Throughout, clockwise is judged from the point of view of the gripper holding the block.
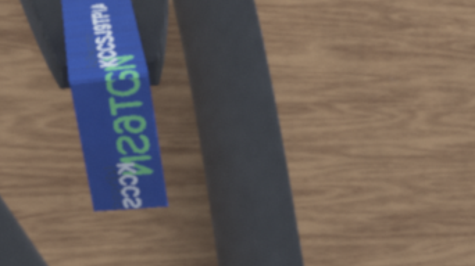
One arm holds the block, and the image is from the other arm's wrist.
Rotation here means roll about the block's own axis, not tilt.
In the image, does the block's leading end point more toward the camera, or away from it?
Toward

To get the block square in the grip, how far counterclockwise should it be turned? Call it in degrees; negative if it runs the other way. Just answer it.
5
